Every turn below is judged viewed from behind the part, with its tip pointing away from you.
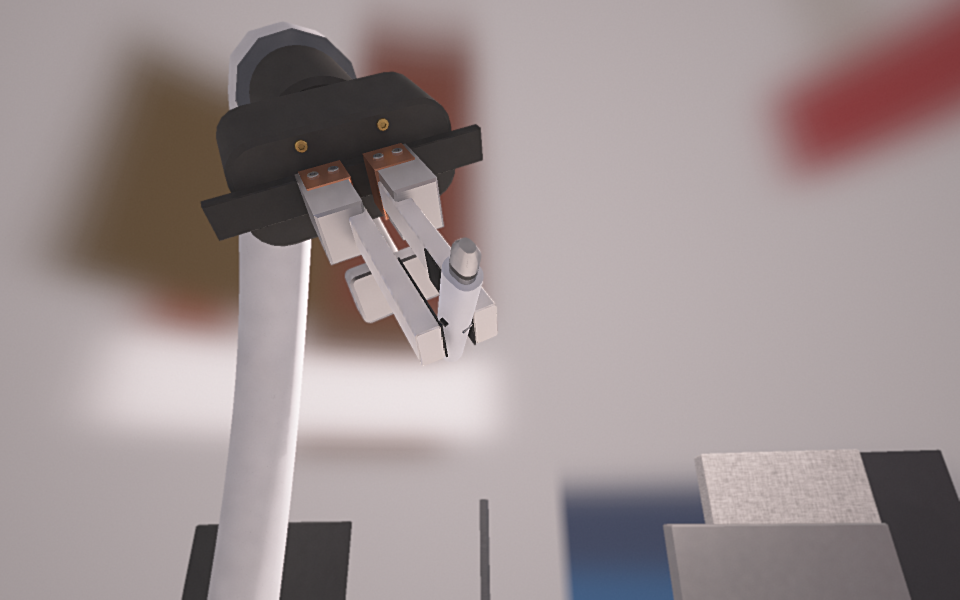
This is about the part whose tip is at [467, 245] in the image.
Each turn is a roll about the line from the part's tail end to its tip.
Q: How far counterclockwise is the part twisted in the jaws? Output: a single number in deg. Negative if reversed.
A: -20
